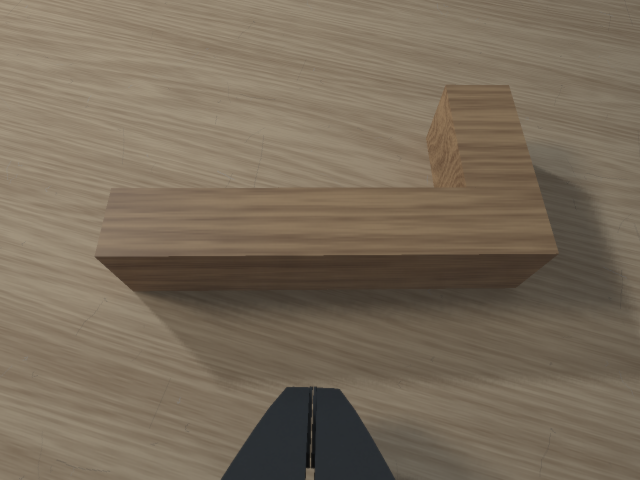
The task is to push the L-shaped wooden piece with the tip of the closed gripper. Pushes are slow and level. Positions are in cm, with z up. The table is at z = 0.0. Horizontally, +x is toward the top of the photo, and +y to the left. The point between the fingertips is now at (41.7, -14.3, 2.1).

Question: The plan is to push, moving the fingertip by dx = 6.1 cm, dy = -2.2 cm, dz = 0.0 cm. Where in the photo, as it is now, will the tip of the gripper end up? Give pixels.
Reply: (377, 210)

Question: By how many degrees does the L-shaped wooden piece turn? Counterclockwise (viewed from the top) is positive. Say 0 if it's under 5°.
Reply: 0

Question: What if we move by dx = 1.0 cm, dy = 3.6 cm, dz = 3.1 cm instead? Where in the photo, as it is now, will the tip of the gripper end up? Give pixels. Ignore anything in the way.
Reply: (156, 332)
